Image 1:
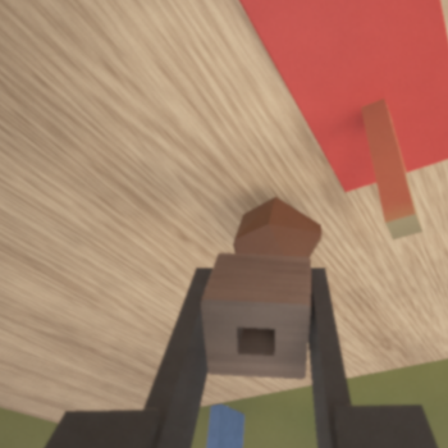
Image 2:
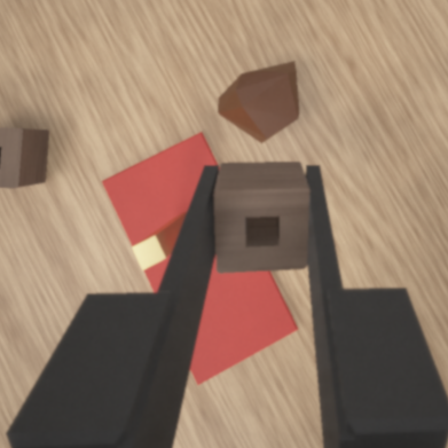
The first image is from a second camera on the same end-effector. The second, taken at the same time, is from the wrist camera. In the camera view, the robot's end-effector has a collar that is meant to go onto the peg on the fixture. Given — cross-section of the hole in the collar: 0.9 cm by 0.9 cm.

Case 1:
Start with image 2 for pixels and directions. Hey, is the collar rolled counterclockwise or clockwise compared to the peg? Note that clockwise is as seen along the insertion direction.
Clockwise
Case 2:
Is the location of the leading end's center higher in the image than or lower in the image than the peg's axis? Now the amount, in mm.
Higher, 18 mm
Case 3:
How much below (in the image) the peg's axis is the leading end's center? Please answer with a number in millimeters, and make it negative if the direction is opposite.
-18
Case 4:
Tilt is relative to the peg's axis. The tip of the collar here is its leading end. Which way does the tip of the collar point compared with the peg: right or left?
Left
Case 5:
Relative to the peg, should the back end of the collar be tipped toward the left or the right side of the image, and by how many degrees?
Toward the left side, 4 degrees
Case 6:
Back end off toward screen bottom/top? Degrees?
Toward screen bottom, 20°
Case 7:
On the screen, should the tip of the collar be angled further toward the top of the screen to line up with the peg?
No
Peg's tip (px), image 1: [404, 227]
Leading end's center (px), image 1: [264, 290]
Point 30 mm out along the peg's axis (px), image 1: [430, 336]
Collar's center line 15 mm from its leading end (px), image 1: [257, 330]
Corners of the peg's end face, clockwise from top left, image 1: [384, 223], [416, 213], [423, 231], [393, 240]
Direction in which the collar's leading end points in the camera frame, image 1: [0.02, -0.48, 0.88]
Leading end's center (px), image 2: [261, 198]
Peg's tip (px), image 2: [148, 252]
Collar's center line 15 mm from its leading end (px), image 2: [262, 224]
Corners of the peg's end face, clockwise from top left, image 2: [131, 247], [155, 235], [165, 258], [142, 270]
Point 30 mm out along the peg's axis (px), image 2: [106, 288]
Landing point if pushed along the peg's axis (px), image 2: [262, 194]
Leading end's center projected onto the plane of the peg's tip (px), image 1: [265, 266]
